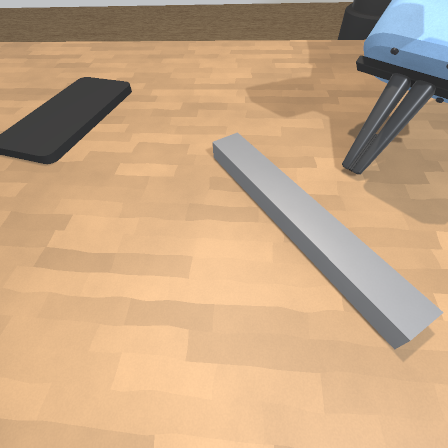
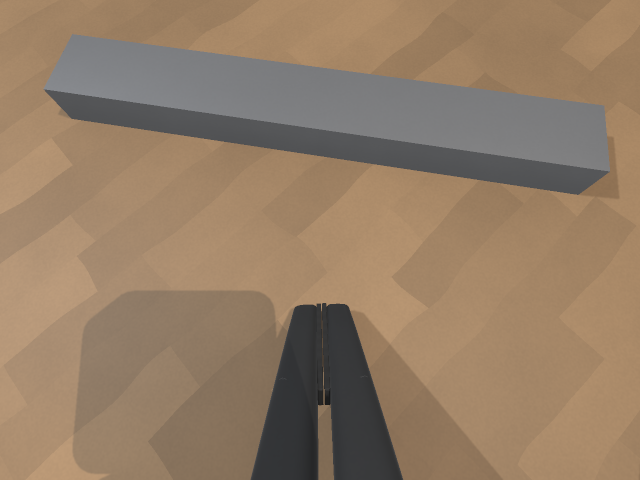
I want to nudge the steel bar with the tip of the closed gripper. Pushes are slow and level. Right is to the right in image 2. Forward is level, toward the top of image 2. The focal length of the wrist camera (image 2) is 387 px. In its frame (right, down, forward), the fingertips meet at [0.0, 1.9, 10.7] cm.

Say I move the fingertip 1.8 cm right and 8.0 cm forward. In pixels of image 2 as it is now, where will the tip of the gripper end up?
[373, 79]

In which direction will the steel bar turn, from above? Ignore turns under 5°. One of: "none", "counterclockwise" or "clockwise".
counterclockwise
